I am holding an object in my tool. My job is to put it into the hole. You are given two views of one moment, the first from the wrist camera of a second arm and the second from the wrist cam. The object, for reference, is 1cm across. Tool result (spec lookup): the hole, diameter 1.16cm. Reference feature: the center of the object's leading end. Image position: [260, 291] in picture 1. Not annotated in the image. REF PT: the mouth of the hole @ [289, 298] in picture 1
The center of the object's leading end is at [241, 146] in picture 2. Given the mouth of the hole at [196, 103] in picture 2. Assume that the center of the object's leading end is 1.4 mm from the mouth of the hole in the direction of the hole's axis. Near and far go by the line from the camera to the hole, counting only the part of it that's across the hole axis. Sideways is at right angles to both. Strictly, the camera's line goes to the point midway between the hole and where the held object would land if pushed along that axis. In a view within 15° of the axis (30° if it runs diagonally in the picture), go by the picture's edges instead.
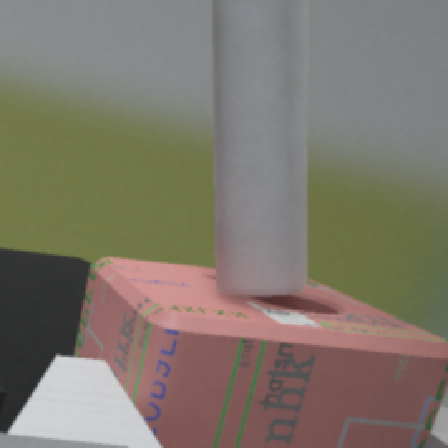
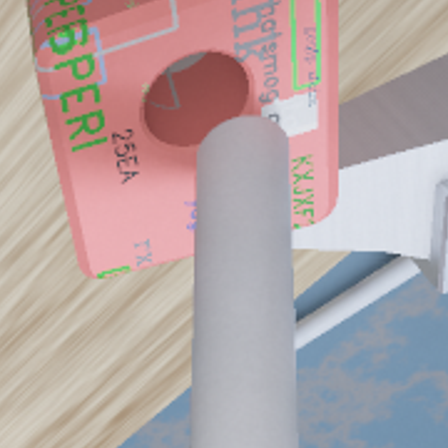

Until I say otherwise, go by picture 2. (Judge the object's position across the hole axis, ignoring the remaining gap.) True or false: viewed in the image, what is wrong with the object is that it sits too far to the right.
True
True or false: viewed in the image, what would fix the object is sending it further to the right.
False
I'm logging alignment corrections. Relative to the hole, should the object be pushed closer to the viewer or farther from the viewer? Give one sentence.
It should be pushed closer to the viewer.
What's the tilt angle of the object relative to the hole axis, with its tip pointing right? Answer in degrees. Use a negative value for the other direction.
12
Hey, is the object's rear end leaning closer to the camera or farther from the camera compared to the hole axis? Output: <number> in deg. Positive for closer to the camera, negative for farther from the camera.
-8
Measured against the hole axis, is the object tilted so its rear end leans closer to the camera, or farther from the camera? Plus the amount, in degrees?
farther, 8°
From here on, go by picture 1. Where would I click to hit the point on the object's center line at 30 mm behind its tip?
[258, 40]
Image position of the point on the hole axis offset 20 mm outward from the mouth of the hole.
[332, 142]
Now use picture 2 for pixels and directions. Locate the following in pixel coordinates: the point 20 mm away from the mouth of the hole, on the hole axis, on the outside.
[227, 201]
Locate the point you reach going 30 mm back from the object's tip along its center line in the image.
[242, 349]
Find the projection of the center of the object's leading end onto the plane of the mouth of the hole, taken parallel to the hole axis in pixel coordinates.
[239, 140]
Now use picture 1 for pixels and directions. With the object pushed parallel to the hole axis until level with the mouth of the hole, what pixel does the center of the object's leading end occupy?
[257, 303]
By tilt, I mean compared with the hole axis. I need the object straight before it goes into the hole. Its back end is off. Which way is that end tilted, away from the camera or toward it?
Away from the camera.
